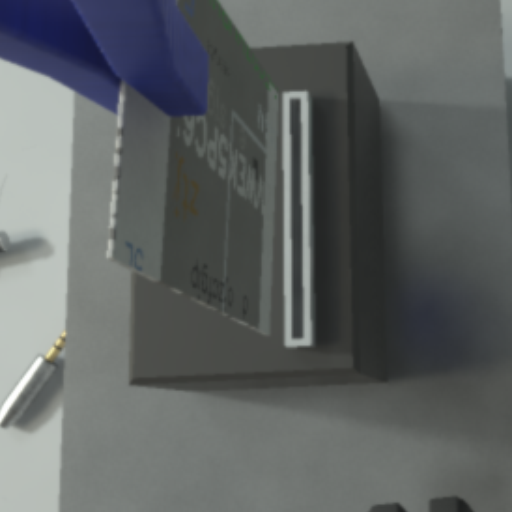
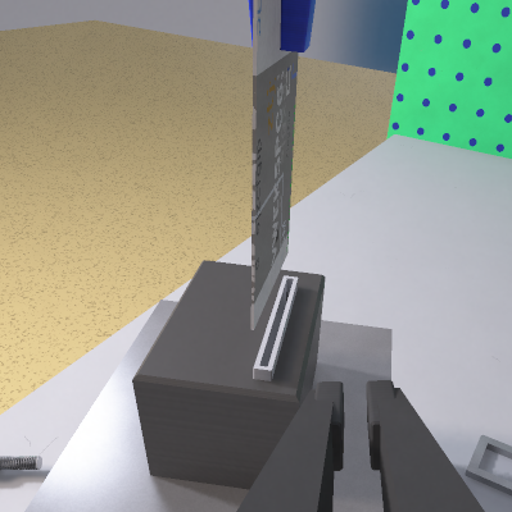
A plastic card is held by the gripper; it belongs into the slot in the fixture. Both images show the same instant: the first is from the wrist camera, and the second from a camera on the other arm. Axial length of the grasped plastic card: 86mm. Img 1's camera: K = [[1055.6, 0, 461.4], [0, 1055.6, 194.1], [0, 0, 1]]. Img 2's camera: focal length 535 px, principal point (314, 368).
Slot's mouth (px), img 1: (296, 215)
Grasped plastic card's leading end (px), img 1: (272, 209)
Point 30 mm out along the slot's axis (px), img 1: (264, 186)
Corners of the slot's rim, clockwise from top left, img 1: (289, 98), (301, 97), (303, 338), (291, 339)
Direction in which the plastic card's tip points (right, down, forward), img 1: [0.06, 0.25, 0.97]
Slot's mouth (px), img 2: (278, 317)
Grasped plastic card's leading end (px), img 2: (271, 287)
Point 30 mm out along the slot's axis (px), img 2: (281, 239)
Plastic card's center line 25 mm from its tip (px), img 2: (273, 216)
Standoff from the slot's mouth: 13 mm
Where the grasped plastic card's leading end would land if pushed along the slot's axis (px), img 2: (270, 318)
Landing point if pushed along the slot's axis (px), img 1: (285, 220)
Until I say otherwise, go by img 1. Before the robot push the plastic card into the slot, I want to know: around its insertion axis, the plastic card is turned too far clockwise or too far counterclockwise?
Too far clockwise
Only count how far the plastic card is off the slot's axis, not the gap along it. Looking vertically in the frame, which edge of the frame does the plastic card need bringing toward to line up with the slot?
The top edge
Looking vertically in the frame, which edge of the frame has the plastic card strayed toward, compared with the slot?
The bottom edge
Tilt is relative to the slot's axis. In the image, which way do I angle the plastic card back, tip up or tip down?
Tip up
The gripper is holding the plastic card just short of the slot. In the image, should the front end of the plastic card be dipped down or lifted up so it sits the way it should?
up
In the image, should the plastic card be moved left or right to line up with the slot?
Right
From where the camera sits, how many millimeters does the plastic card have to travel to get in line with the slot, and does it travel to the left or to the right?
3 mm, to the right
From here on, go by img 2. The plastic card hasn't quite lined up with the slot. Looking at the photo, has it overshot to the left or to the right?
It has overshot to the left.
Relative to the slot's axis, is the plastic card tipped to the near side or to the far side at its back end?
Far side
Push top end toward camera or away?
toward
